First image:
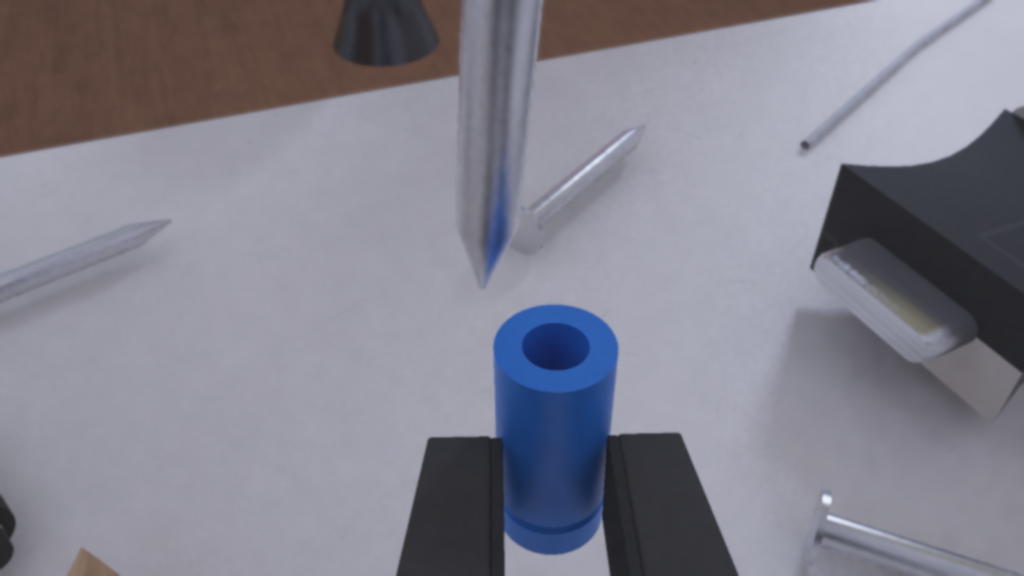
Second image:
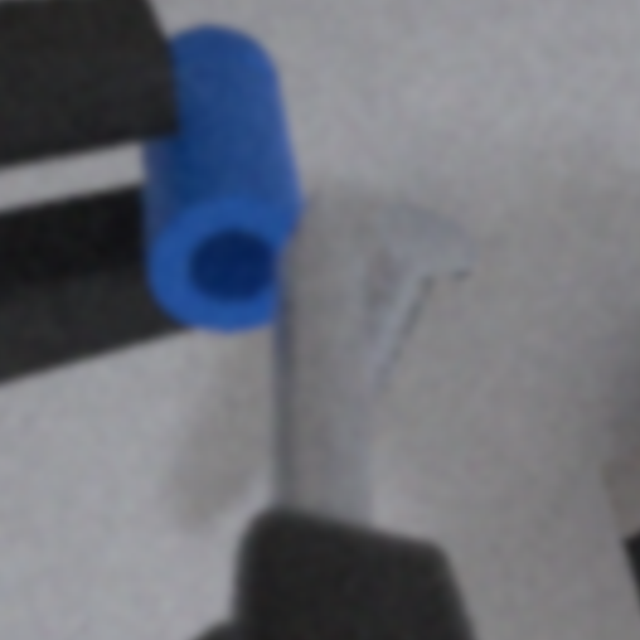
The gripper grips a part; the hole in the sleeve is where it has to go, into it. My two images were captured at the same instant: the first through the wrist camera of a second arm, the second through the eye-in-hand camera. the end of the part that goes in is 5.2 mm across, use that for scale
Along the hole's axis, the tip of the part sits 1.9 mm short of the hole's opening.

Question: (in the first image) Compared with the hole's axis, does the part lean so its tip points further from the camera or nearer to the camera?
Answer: Further
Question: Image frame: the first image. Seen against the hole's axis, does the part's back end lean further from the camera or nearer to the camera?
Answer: Nearer
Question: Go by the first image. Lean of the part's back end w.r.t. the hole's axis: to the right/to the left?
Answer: Right
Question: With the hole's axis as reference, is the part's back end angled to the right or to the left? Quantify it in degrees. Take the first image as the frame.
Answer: 4 deg right
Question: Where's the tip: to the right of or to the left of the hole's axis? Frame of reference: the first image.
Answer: Left
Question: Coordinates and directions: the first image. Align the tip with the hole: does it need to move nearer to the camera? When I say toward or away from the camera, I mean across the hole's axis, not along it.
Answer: Yes
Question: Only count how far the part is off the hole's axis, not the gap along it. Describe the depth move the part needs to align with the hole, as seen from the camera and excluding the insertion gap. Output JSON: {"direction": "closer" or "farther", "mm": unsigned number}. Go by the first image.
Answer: {"direction": "closer", "mm": 5.4}
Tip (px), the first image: [482, 286]
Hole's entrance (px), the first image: [555, 346]
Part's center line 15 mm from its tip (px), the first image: [491, 148]
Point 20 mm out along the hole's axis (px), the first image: [563, 136]
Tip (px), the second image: [318, 191]
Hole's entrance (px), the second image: [232, 266]
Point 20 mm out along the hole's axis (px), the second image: [262, 477]
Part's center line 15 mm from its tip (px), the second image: [319, 361]
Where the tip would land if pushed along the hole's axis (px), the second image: [314, 174]
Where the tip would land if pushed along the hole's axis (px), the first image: [483, 303]
